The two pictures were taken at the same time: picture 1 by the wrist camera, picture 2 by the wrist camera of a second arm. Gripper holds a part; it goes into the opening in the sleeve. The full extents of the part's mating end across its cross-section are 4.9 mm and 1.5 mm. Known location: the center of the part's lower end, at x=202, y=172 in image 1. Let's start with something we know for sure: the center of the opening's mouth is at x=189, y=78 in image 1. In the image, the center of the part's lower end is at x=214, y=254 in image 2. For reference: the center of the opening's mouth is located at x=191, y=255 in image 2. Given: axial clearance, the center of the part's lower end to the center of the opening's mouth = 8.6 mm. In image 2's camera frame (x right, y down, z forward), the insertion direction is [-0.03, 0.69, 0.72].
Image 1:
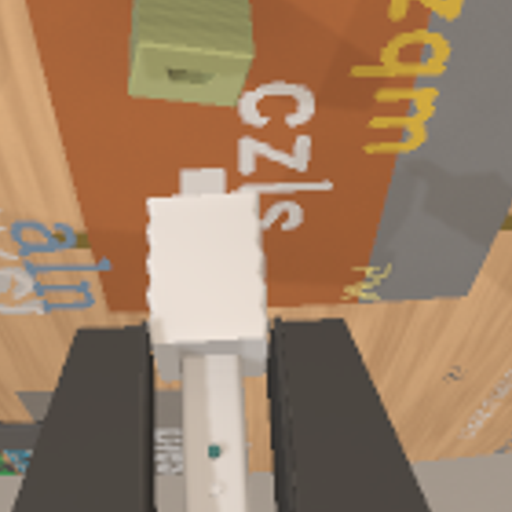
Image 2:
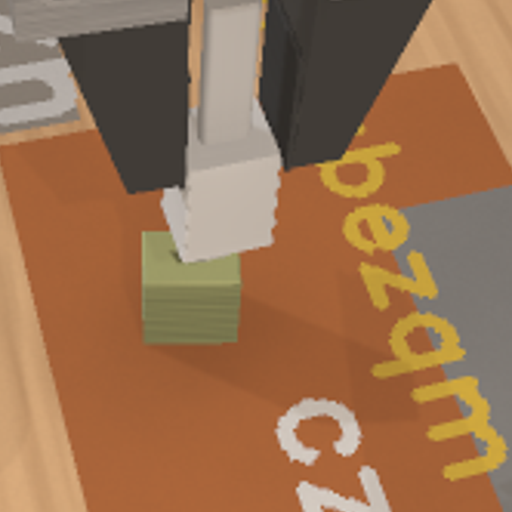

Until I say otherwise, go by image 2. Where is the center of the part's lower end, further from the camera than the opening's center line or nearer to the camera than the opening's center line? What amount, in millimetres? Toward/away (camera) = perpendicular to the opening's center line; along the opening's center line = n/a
Nearer, 6.0 mm
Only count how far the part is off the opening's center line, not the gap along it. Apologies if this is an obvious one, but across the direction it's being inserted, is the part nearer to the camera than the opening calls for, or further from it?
nearer
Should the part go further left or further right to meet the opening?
left
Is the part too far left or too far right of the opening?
right
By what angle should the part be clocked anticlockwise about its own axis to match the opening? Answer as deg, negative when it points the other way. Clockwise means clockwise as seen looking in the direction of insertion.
-14
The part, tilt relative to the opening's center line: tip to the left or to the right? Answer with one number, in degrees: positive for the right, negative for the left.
-1
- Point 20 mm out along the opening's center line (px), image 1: x=193, y=225
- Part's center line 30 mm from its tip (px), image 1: x=213, y=424
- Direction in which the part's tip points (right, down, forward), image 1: [-0.02, -0.81, 0.58]
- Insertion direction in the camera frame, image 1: [-0.01, -0.81, 0.58]
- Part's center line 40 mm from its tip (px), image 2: x=231, y=30
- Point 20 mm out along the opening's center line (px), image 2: x=195, y=159
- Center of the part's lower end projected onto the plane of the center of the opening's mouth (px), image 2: x=212, y=293
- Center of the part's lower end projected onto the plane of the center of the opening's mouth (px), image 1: x=201, y=115
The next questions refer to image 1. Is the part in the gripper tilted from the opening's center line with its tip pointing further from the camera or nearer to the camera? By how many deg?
0 degrees
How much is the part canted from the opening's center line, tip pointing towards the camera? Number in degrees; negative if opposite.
0
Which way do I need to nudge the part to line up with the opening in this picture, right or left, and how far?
Left, 1.2 mm
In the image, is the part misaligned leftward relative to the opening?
No
